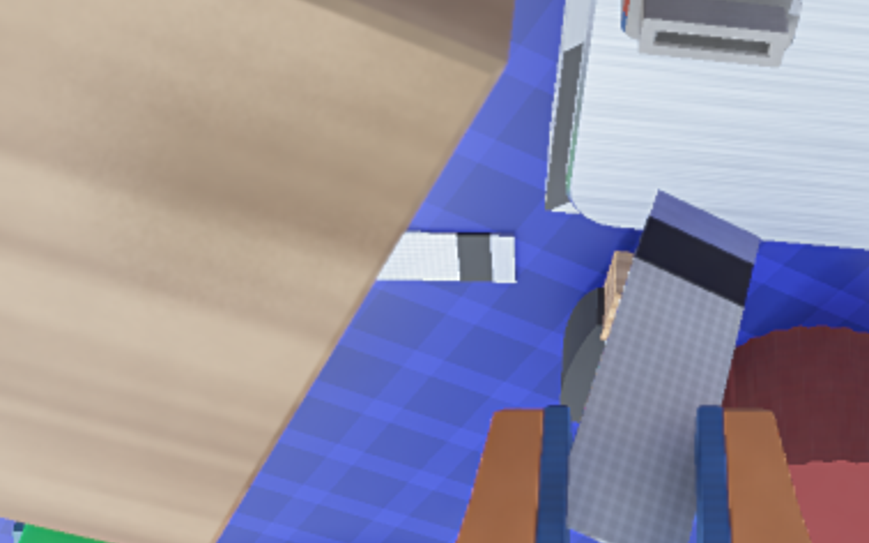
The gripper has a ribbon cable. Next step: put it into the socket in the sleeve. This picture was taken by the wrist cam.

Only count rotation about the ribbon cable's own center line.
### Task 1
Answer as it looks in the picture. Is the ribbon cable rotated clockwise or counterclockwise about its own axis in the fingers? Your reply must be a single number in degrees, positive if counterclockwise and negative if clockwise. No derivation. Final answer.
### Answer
-22
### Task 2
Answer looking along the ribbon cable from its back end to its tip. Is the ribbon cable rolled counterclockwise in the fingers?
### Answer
no
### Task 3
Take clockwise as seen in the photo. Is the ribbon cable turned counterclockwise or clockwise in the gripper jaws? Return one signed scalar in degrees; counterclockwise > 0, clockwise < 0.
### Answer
-22
